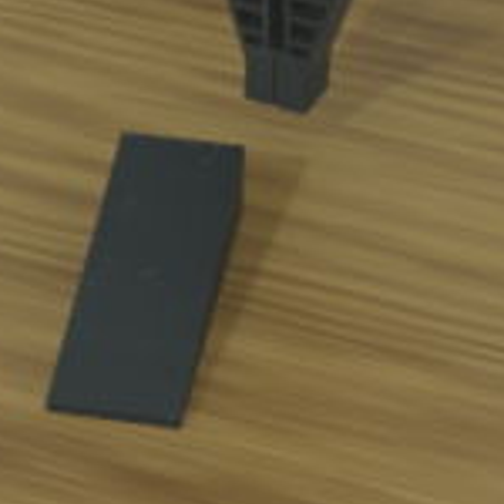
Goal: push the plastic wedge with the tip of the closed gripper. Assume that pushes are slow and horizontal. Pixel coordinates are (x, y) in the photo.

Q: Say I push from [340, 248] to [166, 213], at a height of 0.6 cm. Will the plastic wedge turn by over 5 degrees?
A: Yes.
